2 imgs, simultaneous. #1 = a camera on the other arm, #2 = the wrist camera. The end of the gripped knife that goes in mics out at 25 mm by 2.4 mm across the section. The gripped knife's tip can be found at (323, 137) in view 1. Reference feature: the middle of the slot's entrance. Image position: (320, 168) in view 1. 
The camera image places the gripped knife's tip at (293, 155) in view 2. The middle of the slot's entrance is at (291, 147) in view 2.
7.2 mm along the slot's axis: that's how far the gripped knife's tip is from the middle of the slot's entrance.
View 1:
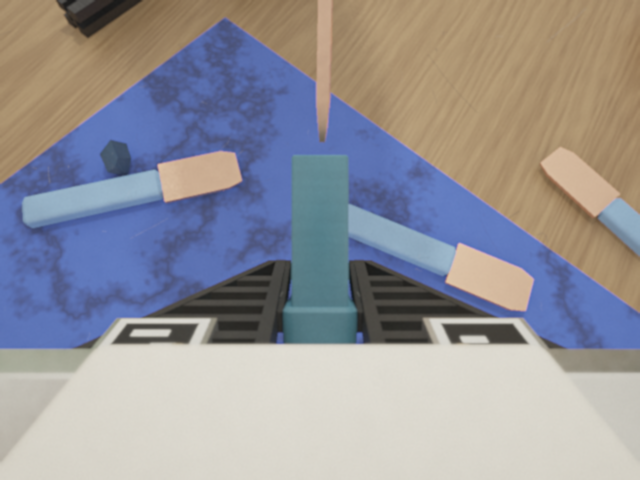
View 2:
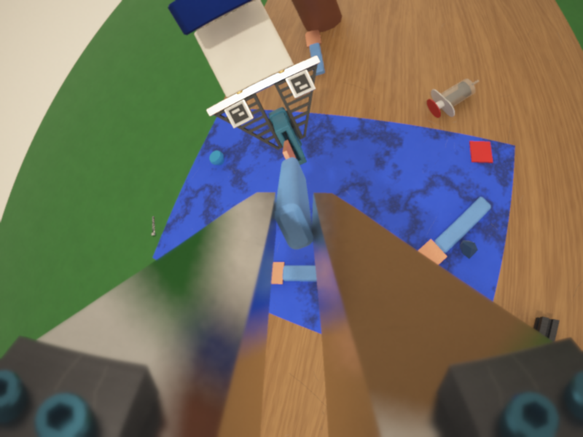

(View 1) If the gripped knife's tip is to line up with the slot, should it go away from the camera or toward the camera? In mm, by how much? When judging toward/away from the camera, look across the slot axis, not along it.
2.1 mm toward
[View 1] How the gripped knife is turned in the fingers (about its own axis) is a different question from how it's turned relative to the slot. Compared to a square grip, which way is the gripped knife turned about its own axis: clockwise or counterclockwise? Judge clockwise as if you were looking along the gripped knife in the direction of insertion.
Counterclockwise
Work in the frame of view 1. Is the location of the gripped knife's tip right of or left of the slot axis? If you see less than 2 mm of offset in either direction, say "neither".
neither
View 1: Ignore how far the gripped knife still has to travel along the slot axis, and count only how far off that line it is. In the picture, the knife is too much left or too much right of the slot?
Too much right
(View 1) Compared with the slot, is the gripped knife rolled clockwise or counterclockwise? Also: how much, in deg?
1.7° clockwise
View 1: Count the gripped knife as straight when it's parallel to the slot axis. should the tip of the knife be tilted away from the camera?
no
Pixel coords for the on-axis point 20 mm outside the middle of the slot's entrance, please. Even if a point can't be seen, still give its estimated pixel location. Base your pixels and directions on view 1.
(320, 76)
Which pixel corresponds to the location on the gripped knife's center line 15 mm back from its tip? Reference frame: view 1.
(324, 65)
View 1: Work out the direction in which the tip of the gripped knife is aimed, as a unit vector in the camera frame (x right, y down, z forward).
[-0.02, 0.95, 0.33]
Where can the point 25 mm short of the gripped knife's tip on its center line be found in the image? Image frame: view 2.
(293, 163)
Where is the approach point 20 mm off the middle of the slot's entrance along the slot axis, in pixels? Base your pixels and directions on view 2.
(296, 161)
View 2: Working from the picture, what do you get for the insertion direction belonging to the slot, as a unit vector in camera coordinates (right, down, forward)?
[-0.15, -0.63, 0.76]
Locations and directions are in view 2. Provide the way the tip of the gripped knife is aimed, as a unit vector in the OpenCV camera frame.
[0.00, -0.40, 0.92]
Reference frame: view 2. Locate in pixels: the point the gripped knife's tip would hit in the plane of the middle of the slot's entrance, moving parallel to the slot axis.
(292, 150)
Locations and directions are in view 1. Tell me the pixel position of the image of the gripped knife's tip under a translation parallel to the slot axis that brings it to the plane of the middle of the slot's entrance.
(323, 169)
